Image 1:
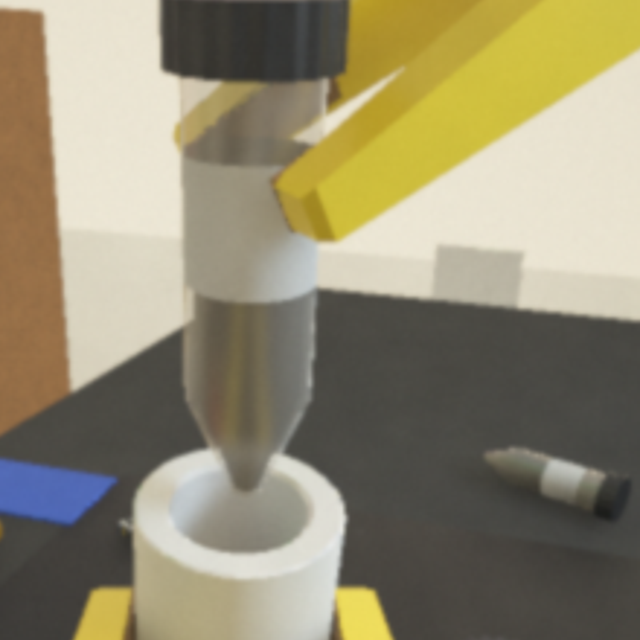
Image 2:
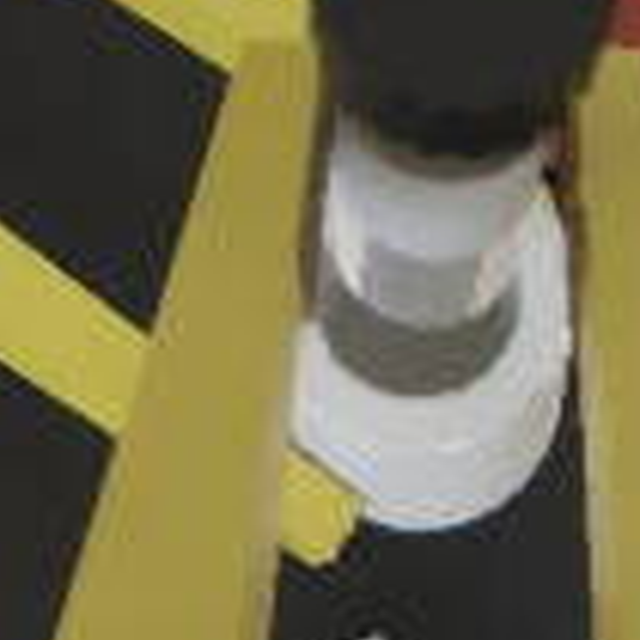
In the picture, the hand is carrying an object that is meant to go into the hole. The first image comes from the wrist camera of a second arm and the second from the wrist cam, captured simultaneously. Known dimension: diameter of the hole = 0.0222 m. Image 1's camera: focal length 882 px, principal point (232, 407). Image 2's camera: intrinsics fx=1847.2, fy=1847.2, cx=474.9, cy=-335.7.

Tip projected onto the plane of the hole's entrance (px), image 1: (245, 502)
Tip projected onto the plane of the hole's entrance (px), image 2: (419, 297)
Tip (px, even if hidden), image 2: (418, 288)
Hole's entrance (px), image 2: (419, 286)
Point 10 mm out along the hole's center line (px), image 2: (418, 253)
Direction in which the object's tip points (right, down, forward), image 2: [-0.07, 0.60, 0.79]
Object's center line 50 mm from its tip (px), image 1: (251, 167)
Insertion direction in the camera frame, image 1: [-0.04, 0.86, 0.51]
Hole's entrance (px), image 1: (239, 504)
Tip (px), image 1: (246, 488)
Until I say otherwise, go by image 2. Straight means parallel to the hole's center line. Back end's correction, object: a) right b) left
b
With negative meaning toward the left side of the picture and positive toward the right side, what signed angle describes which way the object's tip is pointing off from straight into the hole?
-4°
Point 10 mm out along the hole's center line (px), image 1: (242, 452)
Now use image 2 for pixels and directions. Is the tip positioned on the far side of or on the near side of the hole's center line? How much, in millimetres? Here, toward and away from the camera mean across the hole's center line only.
Near side, 1.1 mm
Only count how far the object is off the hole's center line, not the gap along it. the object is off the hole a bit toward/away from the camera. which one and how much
toward, 1.1 mm
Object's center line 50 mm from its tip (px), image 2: (448, 84)
